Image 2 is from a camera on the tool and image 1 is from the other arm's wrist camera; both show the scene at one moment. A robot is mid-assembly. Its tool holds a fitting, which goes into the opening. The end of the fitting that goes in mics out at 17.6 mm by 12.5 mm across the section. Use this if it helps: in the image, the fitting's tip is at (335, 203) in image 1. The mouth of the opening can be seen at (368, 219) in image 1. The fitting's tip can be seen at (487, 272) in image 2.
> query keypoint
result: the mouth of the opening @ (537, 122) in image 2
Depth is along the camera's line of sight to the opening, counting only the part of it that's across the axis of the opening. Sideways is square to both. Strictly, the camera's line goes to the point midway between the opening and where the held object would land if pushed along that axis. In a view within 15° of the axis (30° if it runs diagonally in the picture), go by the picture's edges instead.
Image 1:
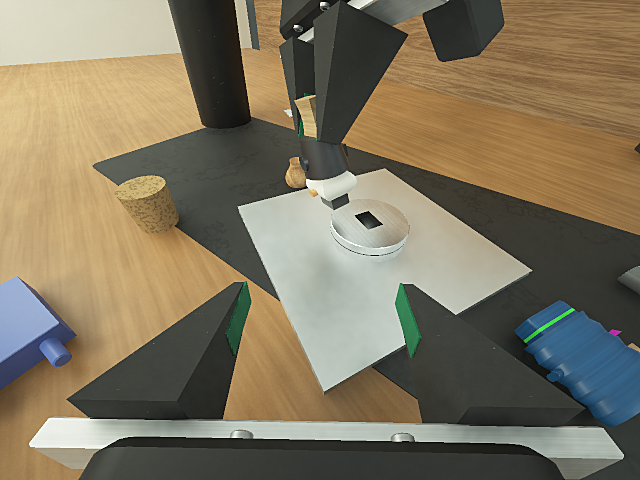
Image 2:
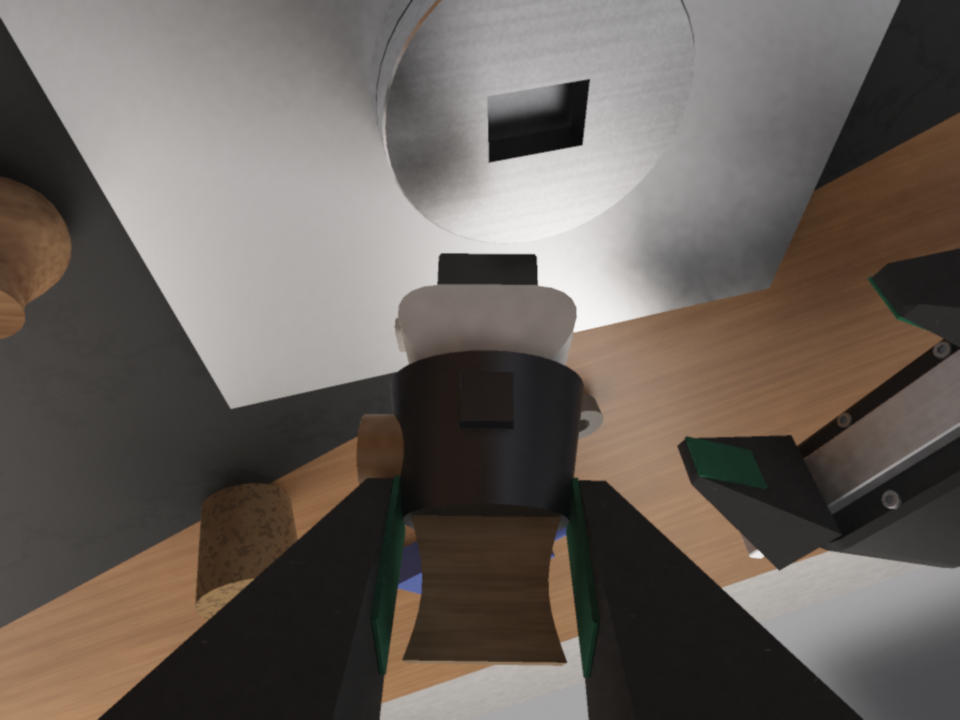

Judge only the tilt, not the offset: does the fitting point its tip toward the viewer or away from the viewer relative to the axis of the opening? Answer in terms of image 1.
Toward

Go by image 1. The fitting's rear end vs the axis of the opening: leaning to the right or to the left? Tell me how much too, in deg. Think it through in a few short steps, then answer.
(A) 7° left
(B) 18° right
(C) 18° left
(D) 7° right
Tip at (335, 203)
50 mm back along its center line: (315, 128)
If it were straight, that would be at (340, 129)
The difference has a component of 26.3 px to the left
At about 1.72 px/mm, that's 26.3 / 1.72 = 15.3 mm
Its rear end leans asin(15.3 / 50) = 18° that way, so its tip points to the right
Answer: C

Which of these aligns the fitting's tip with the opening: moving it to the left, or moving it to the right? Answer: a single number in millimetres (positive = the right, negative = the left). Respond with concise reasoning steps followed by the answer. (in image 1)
Tip at (335, 203), opening at (368, 219)
Gap along the axis ≈ 13.1 mm
Pushed straight in, it lands at (334, 217)
Its miss has a component of 33.7 px to the left
Scale that way ≈ 1.38 px/mm
Offset = 33.7 / 1.38 = 24.4 mm
Answer: 24.4
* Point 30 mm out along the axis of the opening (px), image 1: (375, 183)
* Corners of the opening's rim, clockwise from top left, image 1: (354, 215), (368, 210), (383, 224), (368, 229)
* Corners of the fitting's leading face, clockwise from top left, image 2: (441, 253), (534, 253), (530, 290), (444, 289)
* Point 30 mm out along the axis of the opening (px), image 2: (599, 232)
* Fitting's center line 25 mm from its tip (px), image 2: (486, 394)
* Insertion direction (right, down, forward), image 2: [-0.25, -0.76, 0.59]
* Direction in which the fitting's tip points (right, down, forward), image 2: [0.01, -0.89, 0.45]
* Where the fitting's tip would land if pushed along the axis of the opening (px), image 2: (470, 227)

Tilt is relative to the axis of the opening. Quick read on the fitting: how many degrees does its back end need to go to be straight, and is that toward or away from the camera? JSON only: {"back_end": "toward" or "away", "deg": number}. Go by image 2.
{"back_end": "toward", "deg": 5}

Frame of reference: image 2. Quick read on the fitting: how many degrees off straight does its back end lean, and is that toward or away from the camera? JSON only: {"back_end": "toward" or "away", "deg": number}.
{"back_end": "away", "deg": 5}
